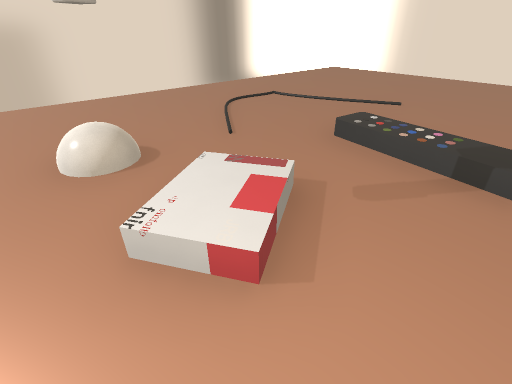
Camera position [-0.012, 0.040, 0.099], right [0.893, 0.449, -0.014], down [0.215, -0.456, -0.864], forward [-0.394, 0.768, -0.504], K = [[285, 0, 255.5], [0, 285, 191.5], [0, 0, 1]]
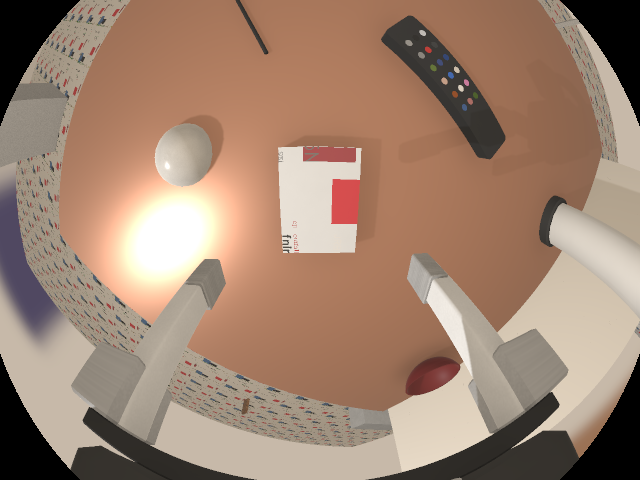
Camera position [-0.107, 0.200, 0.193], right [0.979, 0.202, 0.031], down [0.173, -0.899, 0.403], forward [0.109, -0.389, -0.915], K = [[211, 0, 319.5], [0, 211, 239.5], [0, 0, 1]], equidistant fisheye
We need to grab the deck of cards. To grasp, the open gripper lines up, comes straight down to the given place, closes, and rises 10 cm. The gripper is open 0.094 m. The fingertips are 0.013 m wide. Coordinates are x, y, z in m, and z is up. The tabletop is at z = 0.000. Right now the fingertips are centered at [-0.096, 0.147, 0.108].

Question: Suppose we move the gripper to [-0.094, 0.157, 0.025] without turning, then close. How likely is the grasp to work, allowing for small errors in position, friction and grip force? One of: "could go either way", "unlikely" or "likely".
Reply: unlikely

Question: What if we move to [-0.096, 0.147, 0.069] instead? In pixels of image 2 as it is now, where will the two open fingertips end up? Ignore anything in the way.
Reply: [244, 240] and [386, 236]

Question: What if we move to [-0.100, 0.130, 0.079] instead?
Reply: [233, 268] and [376, 265]

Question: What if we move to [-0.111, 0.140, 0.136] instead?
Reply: [173, 310] and [394, 313]

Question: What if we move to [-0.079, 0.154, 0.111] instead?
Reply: [253, 269] and [442, 261]

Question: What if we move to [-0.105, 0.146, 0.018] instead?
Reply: [251, 216] and [357, 213]

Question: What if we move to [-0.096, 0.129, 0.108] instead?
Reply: [224, 298] and [396, 294]

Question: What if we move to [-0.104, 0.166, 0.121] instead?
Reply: [196, 247] and [420, 241]
